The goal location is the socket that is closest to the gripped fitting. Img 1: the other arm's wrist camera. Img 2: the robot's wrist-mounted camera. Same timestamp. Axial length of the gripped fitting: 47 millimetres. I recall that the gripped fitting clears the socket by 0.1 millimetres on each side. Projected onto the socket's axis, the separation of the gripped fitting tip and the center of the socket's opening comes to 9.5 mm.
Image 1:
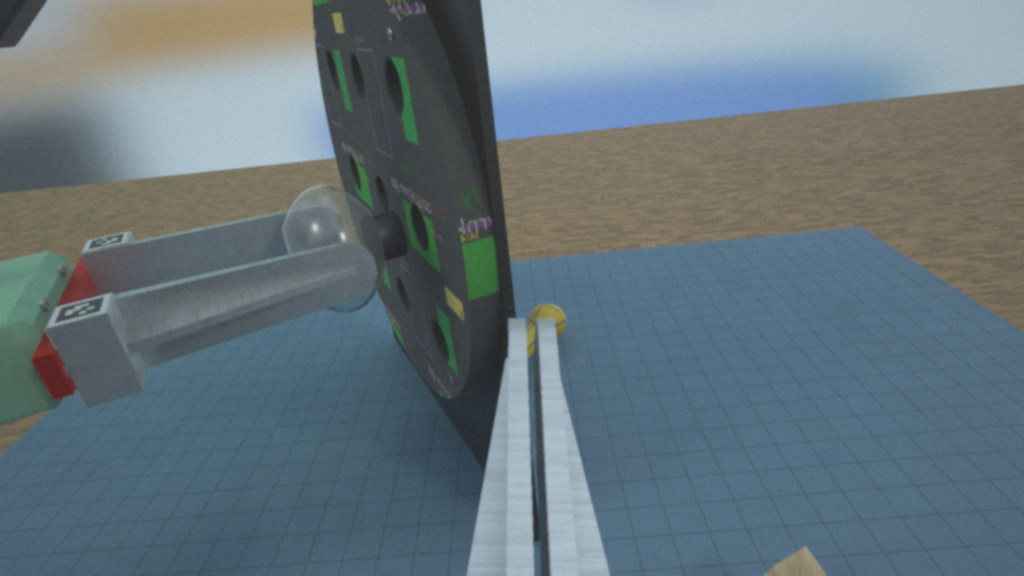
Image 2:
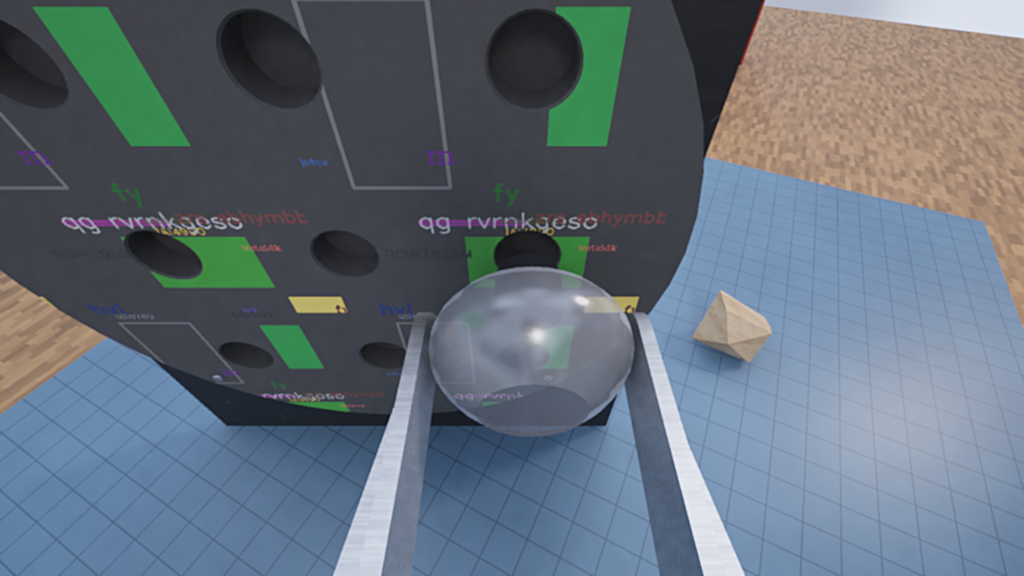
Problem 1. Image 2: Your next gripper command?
It's lined up and straight, so guide it straight in.
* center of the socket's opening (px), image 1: (419,227)
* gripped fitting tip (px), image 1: (399,232)
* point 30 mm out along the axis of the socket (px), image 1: (354,244)
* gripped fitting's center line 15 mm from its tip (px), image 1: (367,241)
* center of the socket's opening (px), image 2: (527,256)
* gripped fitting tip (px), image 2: (527,276)
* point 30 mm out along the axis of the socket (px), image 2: (529,327)
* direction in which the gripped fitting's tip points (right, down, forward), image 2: [0.00, -0.74, 0.67]
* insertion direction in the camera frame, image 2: [0.00, -0.74, 0.67]
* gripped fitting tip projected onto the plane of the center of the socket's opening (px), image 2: (527,256)
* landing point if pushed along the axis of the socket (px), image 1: (419,227)
